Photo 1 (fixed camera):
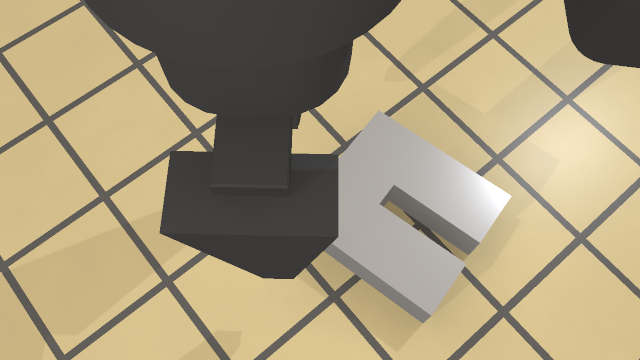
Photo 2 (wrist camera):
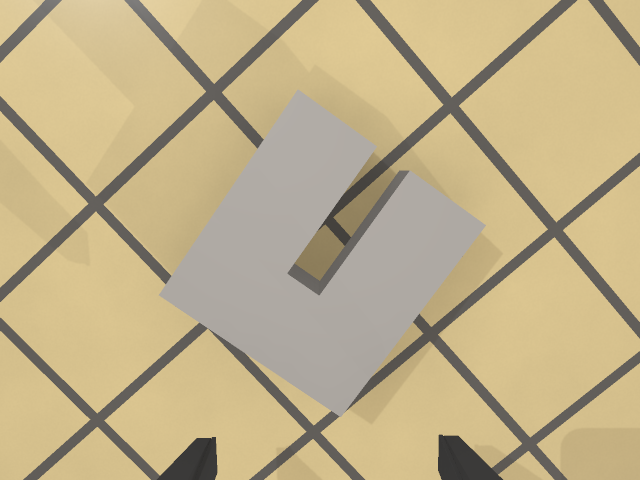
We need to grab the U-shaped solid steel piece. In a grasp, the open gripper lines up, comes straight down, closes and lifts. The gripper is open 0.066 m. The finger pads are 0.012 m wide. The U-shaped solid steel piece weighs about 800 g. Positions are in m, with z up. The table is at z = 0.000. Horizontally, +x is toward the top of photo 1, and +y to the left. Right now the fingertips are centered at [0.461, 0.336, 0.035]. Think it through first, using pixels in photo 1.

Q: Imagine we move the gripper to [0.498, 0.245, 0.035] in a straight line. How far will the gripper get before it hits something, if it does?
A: Path of the gripper's tip: [282, 194] to [476, 123]
Height above the table: 0.035 m to 0.035 m
Nothing is in the way.
Answer: All the way
